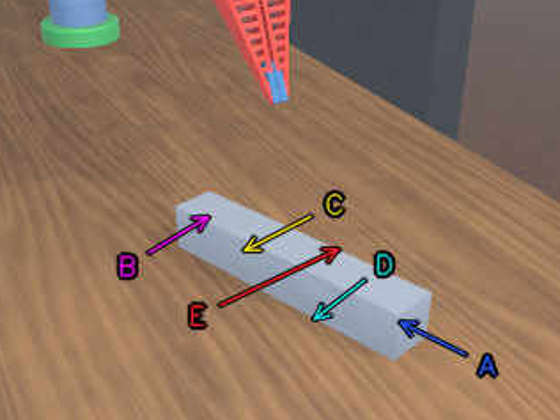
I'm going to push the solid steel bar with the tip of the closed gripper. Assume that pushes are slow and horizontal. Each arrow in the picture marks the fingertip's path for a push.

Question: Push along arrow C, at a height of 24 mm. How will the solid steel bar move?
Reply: It slides, and turns counterclockwise by about 20° (seen from above).

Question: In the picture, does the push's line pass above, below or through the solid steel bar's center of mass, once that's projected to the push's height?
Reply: Above it

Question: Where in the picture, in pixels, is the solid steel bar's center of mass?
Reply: [292, 267]

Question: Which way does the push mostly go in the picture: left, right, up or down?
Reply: left

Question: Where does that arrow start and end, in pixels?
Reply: From [311, 216] to [245, 250]
